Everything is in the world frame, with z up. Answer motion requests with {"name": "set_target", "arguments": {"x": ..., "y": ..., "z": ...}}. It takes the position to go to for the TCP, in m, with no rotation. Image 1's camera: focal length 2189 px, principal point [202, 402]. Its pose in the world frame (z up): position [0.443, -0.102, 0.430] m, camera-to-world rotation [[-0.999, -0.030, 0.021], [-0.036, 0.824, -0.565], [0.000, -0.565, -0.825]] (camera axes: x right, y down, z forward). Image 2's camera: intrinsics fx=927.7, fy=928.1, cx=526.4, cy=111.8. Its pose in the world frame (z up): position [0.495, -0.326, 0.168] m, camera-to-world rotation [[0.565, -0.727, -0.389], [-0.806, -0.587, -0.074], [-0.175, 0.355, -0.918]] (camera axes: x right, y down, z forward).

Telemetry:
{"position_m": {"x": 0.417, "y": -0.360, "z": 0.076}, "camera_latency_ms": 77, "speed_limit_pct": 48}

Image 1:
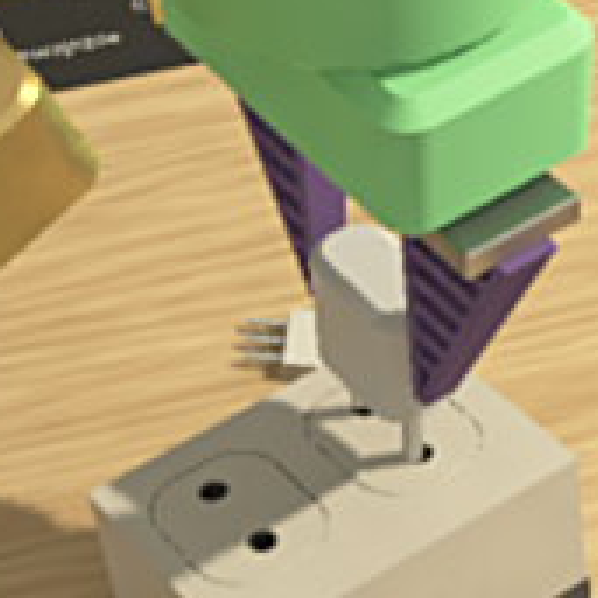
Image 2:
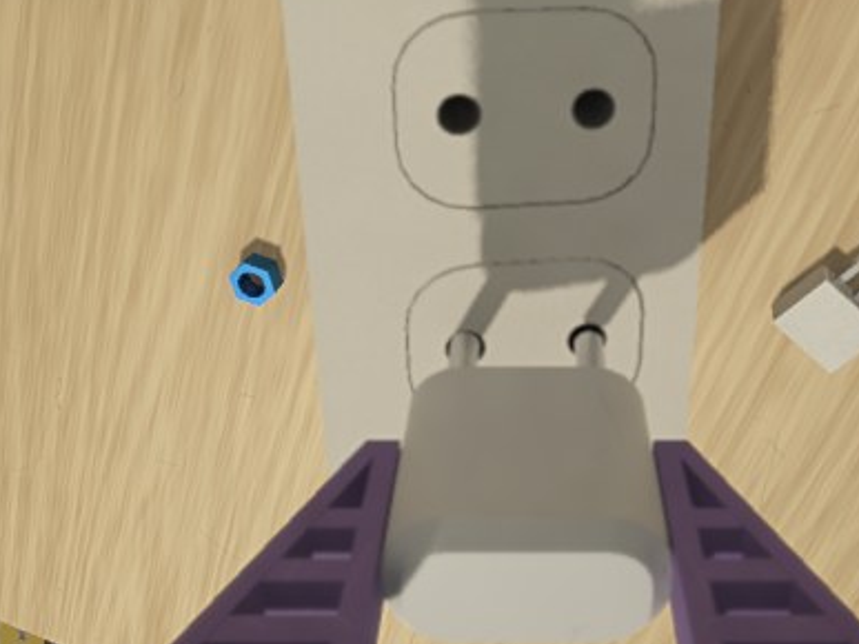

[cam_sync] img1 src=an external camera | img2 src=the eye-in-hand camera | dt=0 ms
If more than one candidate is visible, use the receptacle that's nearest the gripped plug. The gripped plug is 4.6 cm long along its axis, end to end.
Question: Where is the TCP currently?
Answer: {"x": 0.417, "y": -0.360, "z": 0.076}

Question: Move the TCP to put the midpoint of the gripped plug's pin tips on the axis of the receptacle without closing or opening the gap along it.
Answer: {"name": "set_target", "arguments": {"x": 0.416, "y": -0.361, "z": 0.076}}
